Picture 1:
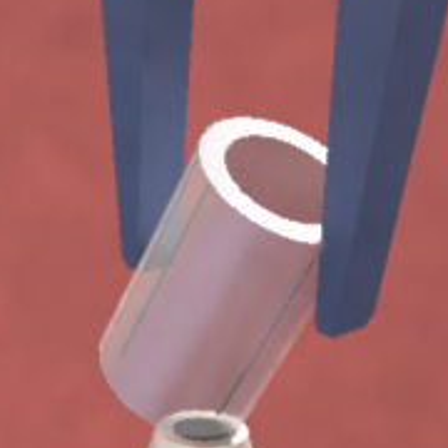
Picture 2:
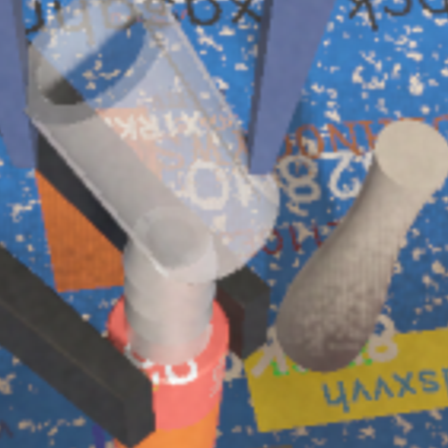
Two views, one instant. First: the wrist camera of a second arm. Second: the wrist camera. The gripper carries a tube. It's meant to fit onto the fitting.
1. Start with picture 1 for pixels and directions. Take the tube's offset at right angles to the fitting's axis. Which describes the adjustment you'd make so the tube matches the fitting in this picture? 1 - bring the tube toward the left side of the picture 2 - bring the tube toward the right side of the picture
2
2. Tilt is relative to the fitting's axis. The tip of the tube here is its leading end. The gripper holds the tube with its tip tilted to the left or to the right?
The tip is tilted to the left.
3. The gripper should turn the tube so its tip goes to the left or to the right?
So the tip goes to the right.
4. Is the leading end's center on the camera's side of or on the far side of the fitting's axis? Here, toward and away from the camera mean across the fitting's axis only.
Far side
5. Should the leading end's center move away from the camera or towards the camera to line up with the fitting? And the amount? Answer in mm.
Towards, 4 mm
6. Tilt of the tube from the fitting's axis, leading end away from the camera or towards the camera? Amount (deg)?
Away, 22°
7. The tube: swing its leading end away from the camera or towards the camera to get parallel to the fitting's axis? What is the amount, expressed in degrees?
Towards, 22°
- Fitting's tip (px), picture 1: (201, 429)
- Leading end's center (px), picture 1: (175, 375)
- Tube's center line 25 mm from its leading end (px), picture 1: (266, 212)
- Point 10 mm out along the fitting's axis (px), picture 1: (206, 344)
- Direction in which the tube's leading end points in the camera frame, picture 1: [-0.37, 0.67, 0.64]
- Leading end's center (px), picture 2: (213, 222)
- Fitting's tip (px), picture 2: (171, 237)
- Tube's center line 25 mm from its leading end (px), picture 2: (112, 83)
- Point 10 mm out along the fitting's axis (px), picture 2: (173, 185)
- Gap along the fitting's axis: 5 mm
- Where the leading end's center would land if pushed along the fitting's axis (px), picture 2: (211, 244)
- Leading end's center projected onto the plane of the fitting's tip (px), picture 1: (174, 412)
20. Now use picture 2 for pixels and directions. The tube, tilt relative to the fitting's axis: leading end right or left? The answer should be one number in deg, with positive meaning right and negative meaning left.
29
